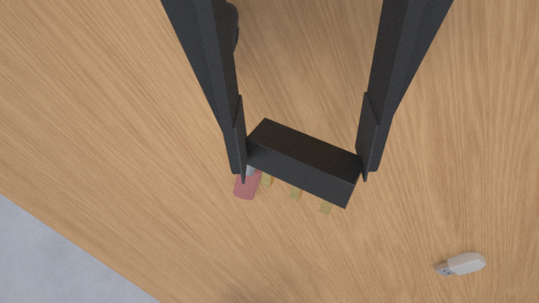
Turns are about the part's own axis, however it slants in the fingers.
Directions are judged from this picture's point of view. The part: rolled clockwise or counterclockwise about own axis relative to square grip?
Clockwise
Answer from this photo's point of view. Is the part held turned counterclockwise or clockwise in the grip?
Clockwise
